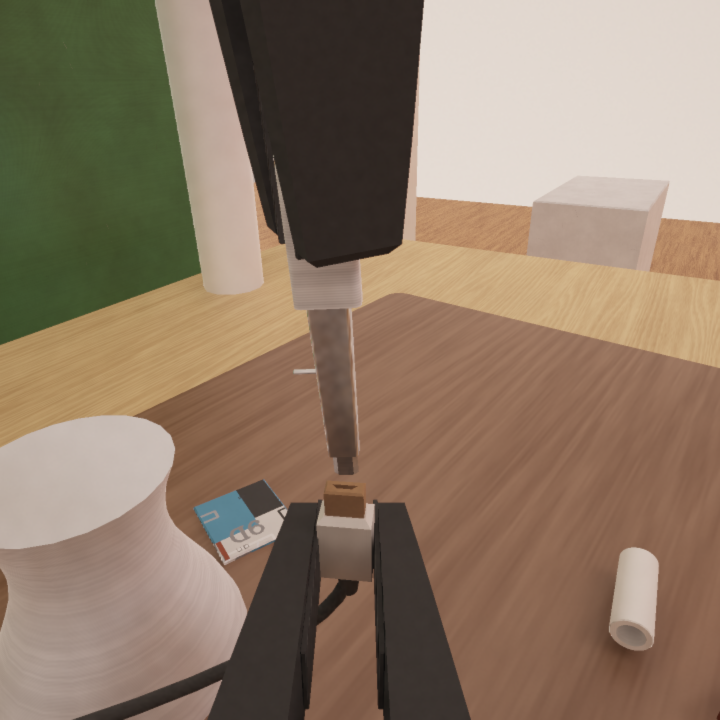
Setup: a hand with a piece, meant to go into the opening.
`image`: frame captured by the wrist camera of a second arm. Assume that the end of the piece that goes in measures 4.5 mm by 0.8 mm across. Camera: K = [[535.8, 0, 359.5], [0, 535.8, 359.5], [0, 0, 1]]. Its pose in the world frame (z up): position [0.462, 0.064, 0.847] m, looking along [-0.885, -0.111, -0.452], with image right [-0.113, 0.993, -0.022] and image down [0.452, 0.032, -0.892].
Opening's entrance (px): (344, 486)
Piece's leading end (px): (346, 473)
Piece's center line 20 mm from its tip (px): (336, 379)
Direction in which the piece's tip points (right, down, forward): [0.07, 0.88, 0.47]
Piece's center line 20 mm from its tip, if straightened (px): (342, 382)
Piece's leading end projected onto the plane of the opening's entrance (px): (347, 491)
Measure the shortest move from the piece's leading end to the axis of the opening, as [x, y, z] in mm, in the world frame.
[-1.2, -0.6, 0.1]
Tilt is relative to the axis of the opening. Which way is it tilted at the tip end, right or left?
right
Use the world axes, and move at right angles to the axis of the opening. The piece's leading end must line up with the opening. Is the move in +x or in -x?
-x
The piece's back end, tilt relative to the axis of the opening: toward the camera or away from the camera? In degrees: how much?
Away, 2.6°
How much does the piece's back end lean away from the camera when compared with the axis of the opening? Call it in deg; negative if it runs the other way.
2.6
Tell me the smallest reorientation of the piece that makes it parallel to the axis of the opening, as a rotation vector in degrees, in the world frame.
[-3, 2, 0]
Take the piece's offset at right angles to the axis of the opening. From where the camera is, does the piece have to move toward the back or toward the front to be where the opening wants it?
back
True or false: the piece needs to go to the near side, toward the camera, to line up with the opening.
False
